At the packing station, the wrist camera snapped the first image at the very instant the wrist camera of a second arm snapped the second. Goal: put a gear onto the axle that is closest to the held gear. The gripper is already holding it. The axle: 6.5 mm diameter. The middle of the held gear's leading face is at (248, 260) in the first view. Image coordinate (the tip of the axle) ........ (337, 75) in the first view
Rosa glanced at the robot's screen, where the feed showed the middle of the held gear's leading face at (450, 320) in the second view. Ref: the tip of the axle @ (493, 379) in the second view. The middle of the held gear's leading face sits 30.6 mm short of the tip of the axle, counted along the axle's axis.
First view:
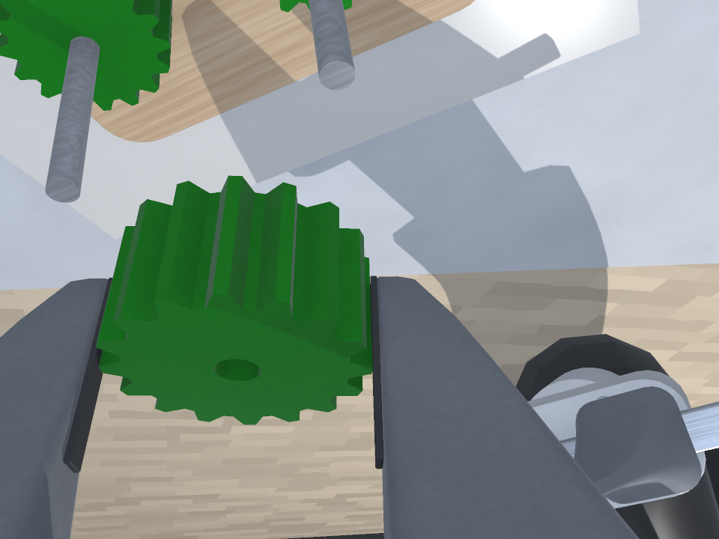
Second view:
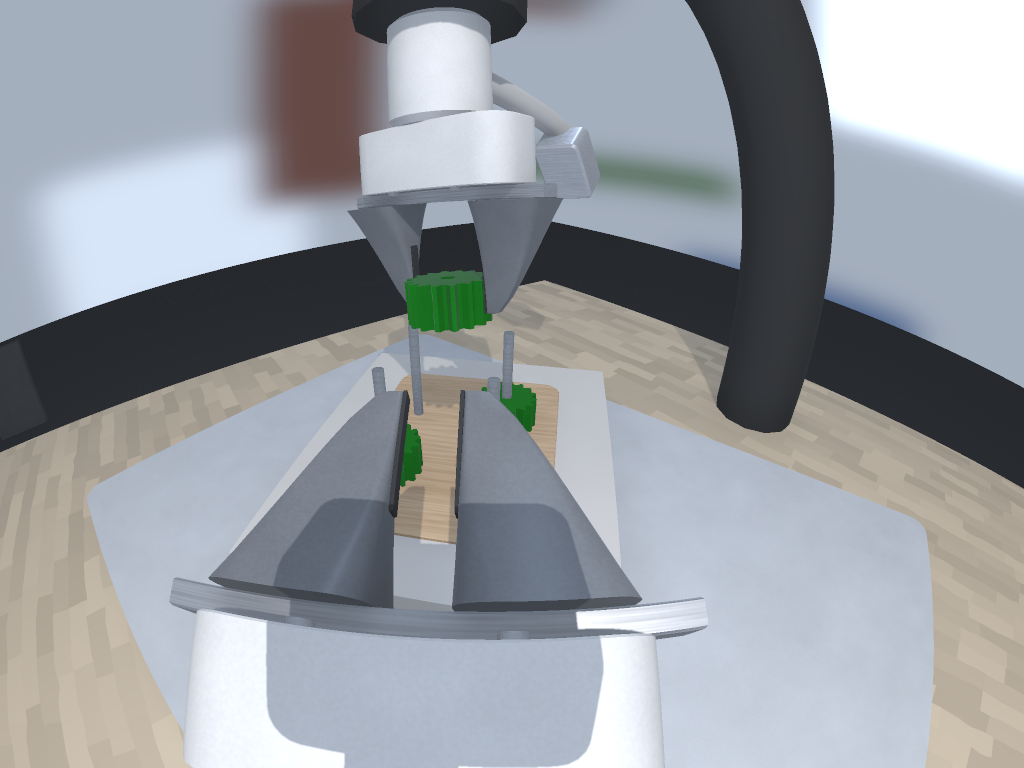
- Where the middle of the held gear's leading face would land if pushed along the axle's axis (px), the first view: (243, 126)
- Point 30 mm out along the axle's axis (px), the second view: (495, 322)
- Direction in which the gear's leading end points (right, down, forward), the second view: [0.03, 0.92, 0.40]
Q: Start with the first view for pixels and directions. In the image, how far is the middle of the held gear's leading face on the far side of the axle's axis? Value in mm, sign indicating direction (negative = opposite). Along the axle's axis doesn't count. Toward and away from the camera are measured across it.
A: 10
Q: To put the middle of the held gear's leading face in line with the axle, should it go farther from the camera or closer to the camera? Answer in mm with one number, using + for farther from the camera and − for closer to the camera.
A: -10
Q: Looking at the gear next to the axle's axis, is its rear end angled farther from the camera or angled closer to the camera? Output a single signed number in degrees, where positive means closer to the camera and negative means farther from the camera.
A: 3
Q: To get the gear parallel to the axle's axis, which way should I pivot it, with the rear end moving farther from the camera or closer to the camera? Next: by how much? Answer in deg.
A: 3° farther
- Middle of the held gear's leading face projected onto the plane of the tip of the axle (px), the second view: (452, 378)
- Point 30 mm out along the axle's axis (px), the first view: (357, 208)
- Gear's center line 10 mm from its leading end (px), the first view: (243, 312)
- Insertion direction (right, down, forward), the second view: [-0.04, 0.87, 0.49]
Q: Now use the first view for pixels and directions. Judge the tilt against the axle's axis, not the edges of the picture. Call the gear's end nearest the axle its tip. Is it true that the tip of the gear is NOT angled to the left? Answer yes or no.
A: yes
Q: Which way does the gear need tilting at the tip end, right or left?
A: Left
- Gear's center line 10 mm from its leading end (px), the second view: (449, 299)
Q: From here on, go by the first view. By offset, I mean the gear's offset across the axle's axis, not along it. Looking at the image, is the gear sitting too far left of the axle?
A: Yes
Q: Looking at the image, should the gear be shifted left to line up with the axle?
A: No
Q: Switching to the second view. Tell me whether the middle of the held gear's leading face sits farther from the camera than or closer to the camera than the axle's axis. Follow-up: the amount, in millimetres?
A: 2 mm farther
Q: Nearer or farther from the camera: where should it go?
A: nearer
